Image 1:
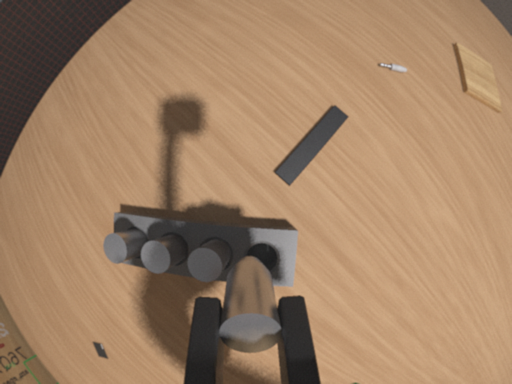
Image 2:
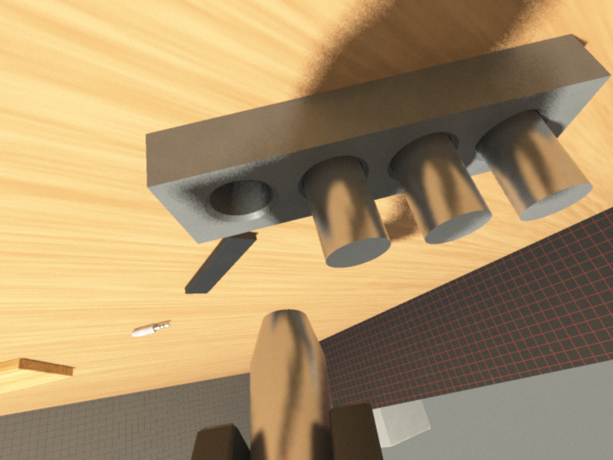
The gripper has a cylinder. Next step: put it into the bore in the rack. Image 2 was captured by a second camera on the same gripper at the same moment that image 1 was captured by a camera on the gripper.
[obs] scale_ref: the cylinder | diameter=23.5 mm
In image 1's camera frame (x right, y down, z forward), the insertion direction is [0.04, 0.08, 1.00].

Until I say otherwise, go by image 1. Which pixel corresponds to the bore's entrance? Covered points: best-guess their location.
(261, 258)
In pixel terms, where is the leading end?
(249, 267)
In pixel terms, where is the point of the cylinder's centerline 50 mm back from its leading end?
(250, 330)
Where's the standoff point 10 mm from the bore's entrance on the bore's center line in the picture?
(261, 262)
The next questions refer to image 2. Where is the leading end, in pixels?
(284, 320)
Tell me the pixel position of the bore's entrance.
(242, 202)
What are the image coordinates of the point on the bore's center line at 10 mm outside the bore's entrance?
(246, 225)
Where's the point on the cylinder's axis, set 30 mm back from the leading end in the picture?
(292, 418)
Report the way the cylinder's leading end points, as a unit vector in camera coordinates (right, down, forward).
[-0.11, -0.75, 0.65]
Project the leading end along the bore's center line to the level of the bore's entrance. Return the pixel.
(261, 206)
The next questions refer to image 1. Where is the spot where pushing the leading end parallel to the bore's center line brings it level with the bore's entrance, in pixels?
(254, 251)
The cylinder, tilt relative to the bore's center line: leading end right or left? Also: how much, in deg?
Left, 5 degrees
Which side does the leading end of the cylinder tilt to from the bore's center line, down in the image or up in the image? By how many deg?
Up, 14 degrees
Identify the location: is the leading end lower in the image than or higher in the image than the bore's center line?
Higher
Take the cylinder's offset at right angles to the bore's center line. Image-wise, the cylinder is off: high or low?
High
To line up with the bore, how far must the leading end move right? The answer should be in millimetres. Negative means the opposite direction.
6
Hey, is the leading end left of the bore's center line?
Yes
